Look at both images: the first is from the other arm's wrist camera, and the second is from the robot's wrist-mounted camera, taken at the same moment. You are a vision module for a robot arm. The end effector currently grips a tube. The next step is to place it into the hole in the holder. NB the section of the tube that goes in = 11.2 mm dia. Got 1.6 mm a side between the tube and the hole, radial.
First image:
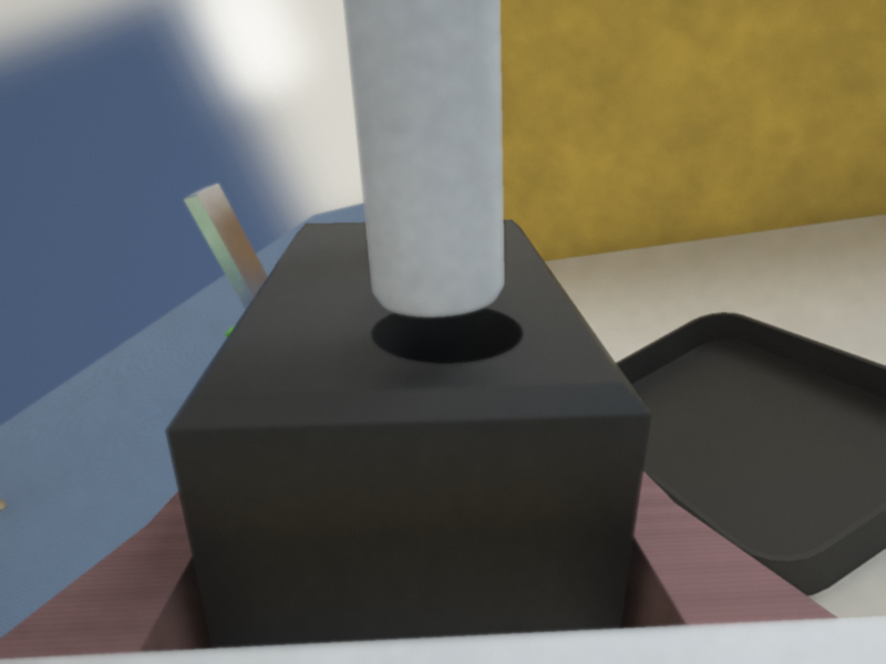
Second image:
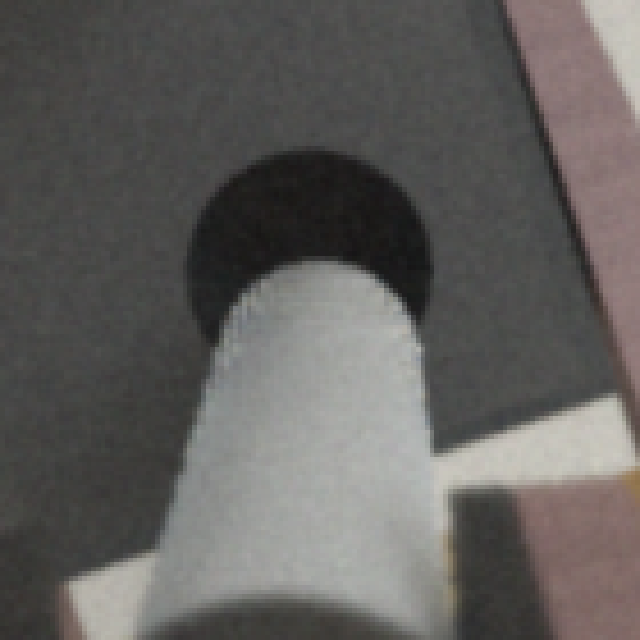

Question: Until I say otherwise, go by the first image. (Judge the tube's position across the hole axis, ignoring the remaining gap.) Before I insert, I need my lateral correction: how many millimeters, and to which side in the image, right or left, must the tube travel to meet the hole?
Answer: 0.7 mm, right

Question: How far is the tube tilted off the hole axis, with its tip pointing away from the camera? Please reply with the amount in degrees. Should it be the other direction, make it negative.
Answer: -0.6

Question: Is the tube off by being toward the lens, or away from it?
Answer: Toward the lens, 4.1 mm.
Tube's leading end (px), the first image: (438, 295)
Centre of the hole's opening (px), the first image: (447, 330)
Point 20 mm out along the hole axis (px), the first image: (446, 107)
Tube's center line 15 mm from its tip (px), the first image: (427, 109)
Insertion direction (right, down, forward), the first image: [0.01, 0.92, 0.39]
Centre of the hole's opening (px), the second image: (310, 271)
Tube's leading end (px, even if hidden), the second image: (319, 358)
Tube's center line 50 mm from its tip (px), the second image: (297, 615)
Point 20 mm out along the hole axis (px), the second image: (320, 332)
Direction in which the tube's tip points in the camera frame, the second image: [-0.04, -0.08, 1.00]
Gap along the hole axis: 5.1 mm
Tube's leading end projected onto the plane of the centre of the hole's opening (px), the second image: (316, 341)
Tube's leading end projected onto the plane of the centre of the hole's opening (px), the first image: (439, 348)

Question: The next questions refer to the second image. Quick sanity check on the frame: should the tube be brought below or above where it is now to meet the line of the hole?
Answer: Above
